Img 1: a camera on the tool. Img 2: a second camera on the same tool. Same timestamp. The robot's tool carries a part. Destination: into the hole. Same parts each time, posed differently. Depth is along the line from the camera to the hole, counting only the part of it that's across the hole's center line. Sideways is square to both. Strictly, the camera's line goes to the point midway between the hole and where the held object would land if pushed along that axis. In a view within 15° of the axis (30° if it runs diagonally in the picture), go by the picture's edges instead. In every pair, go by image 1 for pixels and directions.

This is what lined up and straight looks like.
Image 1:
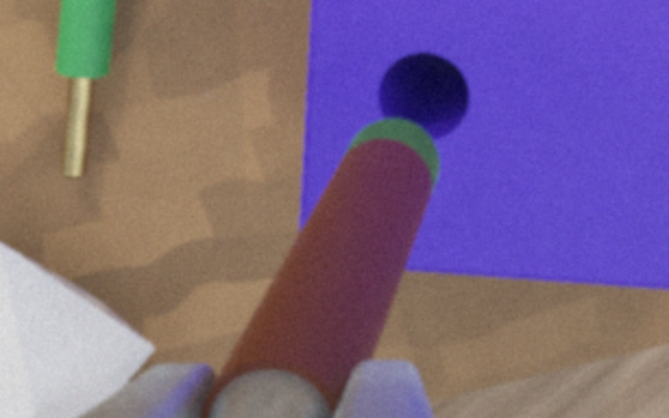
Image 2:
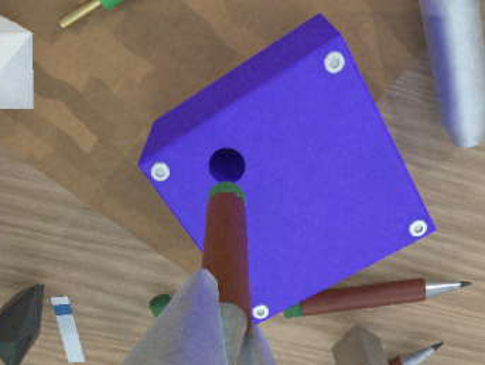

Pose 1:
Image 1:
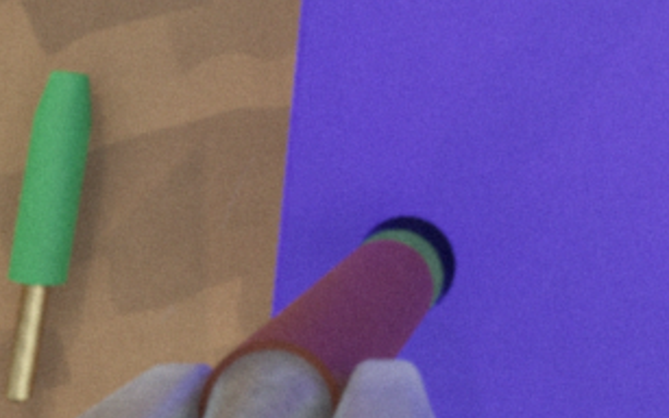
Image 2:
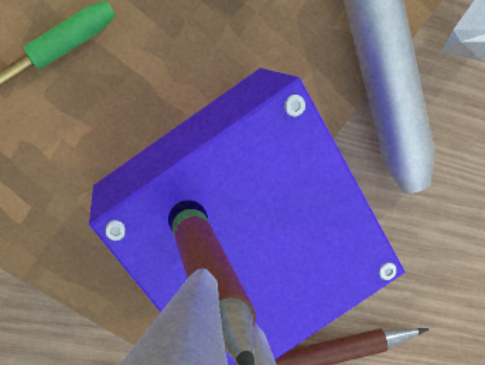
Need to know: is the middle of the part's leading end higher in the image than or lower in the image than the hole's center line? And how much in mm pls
lower, 0.1 mm
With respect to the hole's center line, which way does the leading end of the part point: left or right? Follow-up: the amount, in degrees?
0 degrees
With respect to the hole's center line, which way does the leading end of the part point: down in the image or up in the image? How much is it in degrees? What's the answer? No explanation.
0 degrees

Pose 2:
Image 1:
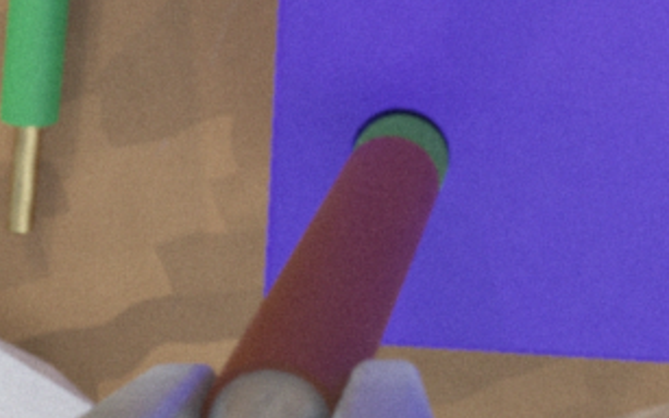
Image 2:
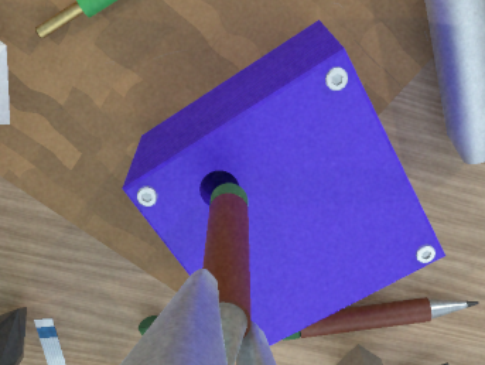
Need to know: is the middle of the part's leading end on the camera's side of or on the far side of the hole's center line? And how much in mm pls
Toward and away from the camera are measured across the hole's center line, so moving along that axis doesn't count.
camera's side, 2.8 mm
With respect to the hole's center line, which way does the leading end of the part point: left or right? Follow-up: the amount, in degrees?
right, 2 degrees
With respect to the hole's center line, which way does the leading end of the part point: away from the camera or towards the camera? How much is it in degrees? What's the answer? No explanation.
towards, 1 degree
